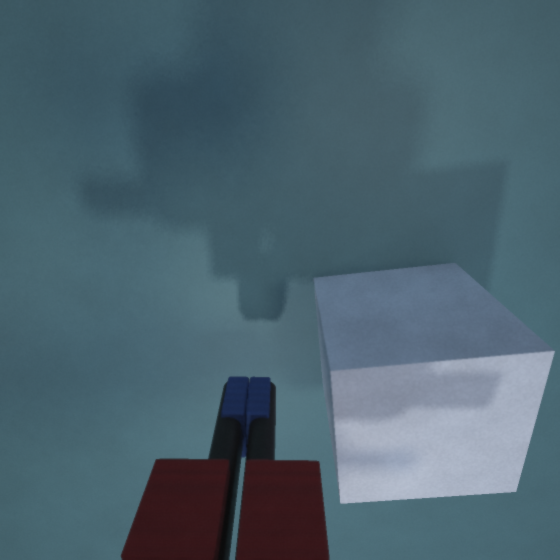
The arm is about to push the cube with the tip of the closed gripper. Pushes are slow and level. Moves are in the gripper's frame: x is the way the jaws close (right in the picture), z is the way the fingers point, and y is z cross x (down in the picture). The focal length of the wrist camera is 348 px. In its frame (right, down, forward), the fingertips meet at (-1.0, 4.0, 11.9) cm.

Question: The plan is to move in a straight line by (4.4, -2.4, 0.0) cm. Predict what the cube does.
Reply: It slides, and turns clockwise by about 30° (seen from above).

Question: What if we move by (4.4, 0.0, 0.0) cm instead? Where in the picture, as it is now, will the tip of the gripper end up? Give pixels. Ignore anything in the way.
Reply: (380, 399)

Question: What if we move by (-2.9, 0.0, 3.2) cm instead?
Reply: (187, 341)
